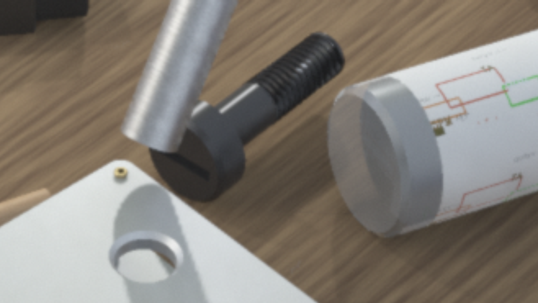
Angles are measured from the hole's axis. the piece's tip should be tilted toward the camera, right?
no
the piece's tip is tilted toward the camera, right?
yes
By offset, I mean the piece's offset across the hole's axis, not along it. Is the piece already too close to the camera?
No
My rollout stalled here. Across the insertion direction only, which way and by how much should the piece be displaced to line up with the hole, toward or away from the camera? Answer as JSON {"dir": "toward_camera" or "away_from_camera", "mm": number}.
{"dir": "toward_camera", "mm": 35.8}
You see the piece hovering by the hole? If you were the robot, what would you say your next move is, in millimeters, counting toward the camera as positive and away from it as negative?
+35.8 mm
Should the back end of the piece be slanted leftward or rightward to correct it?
It should be slanted leftward.
